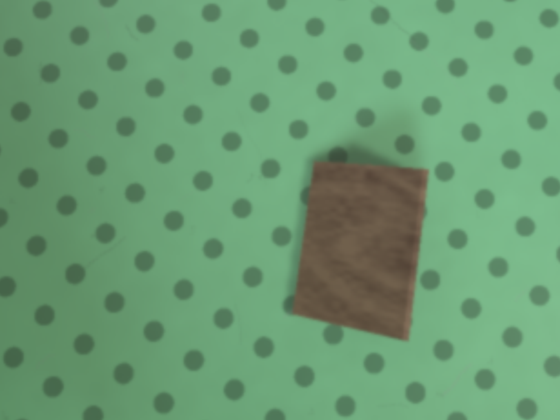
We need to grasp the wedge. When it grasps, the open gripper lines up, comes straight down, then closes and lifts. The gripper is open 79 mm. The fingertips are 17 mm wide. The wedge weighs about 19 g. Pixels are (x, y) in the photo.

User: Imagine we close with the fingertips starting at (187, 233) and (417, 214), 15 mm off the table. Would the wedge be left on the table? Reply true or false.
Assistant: true
